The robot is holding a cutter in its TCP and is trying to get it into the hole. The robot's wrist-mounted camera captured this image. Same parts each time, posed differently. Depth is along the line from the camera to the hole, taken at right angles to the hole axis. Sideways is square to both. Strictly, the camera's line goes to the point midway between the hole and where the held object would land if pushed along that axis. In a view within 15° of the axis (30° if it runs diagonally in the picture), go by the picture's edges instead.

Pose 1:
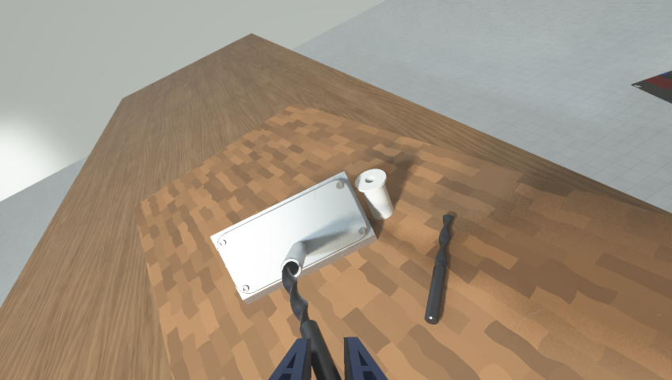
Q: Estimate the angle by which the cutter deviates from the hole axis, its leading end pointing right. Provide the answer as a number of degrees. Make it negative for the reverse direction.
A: -24

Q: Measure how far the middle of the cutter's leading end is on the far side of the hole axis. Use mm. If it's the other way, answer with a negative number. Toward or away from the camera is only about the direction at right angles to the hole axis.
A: -0.5

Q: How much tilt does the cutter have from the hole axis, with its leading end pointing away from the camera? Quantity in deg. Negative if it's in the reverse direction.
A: -9

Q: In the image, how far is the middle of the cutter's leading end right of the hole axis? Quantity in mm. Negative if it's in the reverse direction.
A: -1.9

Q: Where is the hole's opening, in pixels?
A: (291, 268)

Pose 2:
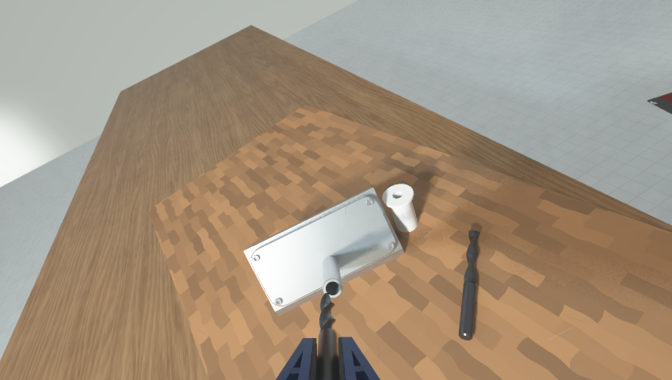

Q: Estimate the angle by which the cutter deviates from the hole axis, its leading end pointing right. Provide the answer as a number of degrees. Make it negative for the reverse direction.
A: +1

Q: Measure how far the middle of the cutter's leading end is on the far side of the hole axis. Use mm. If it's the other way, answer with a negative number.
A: +1.5

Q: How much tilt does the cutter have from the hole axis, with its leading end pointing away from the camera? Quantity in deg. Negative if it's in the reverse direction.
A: +2

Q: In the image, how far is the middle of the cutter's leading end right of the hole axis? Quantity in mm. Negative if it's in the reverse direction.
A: -3.2

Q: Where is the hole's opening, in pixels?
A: (332, 288)

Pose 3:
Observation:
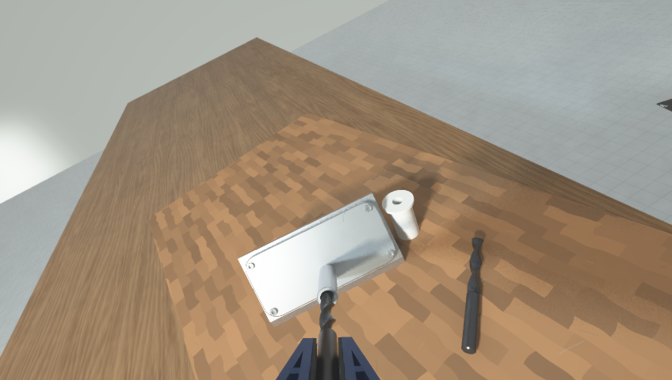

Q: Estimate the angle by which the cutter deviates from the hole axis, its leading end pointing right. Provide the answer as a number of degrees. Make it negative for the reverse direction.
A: 0

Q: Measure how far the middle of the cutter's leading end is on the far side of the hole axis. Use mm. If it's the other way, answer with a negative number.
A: 0.0

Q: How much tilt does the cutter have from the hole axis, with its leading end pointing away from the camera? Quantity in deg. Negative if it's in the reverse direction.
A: 0

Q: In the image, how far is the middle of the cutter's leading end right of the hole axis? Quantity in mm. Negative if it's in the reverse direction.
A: 0.0

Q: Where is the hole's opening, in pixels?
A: (327, 297)

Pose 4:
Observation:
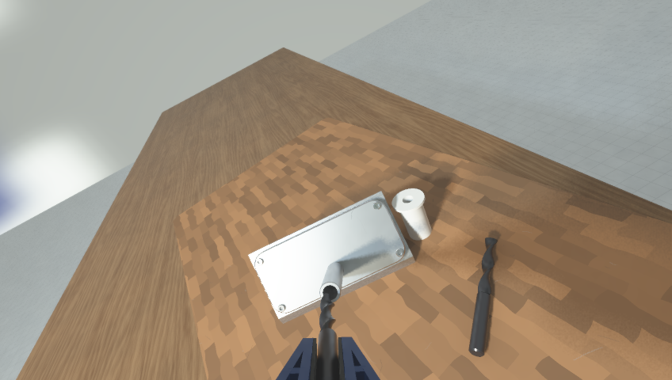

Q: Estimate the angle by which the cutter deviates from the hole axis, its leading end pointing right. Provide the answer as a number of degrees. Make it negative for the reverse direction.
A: -5

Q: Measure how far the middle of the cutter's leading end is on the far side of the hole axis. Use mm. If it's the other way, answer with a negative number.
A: +3.3

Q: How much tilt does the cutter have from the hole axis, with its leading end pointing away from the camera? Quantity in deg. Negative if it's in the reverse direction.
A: 0

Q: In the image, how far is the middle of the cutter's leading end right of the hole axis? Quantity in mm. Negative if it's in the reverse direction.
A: -0.4

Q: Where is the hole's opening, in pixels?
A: (330, 292)

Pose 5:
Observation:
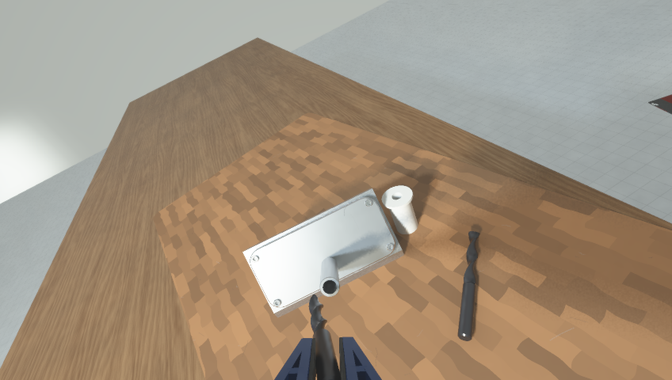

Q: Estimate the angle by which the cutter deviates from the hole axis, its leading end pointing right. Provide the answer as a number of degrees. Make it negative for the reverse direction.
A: -6

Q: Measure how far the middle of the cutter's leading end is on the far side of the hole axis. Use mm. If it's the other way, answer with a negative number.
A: +4.0

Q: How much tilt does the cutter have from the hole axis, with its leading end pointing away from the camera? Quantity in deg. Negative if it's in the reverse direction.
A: +1

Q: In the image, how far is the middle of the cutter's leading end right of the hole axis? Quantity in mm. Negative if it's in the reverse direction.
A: -7.5

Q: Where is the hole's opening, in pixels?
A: (329, 287)

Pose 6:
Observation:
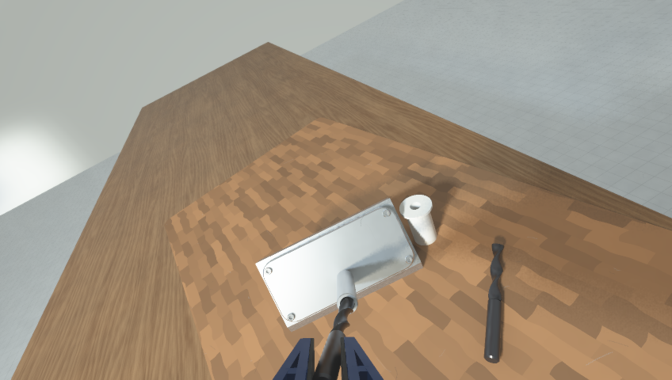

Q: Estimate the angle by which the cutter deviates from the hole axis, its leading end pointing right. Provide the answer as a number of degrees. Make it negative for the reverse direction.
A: +7

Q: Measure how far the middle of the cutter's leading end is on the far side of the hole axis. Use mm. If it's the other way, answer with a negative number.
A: -0.1

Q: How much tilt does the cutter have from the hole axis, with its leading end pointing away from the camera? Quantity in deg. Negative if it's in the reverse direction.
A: +3

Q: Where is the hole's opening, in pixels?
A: (347, 304)

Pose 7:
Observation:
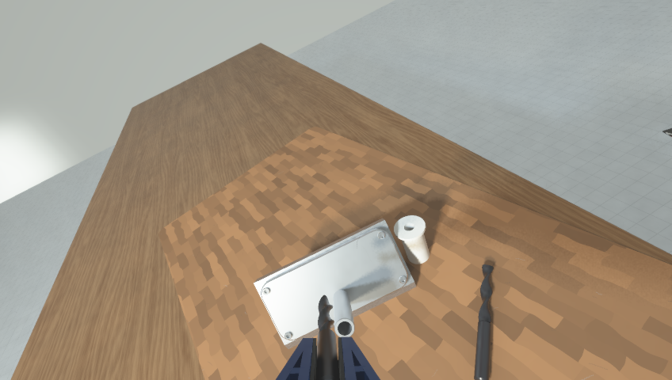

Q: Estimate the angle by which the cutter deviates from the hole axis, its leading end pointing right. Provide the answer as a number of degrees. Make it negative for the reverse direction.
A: -1

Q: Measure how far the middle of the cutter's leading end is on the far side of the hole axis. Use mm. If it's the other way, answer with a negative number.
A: -18.5

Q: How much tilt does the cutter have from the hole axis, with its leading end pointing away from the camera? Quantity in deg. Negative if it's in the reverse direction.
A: +1

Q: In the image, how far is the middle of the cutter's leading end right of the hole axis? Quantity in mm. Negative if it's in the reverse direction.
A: -9.5

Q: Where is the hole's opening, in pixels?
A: (344, 328)

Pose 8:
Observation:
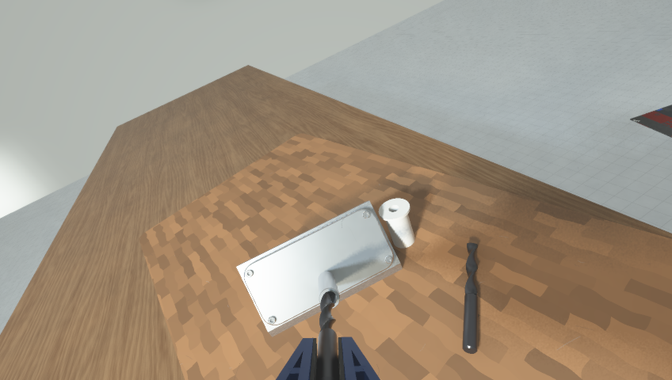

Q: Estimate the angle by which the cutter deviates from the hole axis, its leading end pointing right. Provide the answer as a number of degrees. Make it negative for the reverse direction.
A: +2

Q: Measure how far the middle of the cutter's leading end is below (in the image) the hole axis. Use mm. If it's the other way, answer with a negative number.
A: -0.6

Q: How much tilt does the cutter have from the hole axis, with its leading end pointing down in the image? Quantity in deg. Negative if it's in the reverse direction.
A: -5

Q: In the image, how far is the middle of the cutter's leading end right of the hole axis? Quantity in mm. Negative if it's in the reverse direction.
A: -1.2

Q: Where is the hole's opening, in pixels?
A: (329, 298)
